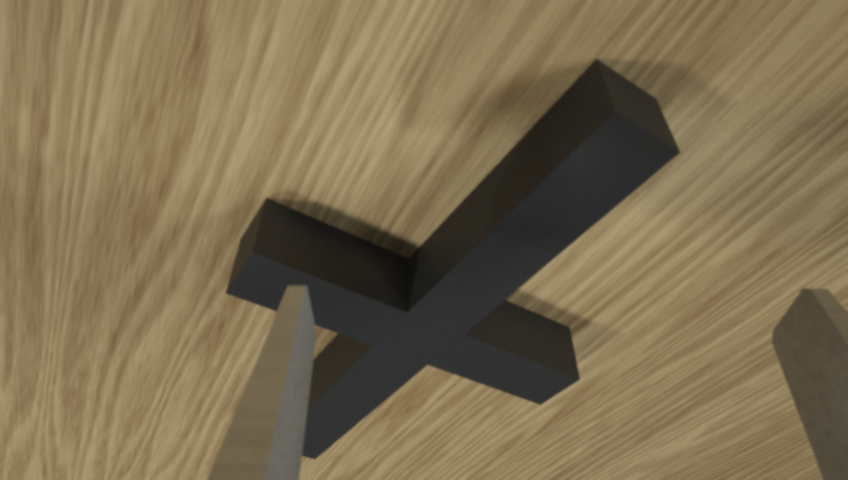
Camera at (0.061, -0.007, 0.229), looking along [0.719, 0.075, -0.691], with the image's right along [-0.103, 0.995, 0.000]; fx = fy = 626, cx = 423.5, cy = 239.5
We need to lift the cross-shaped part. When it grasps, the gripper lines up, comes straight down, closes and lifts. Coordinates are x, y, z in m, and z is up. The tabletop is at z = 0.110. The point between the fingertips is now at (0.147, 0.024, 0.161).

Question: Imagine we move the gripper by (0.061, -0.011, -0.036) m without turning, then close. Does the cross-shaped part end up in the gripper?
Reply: Yes
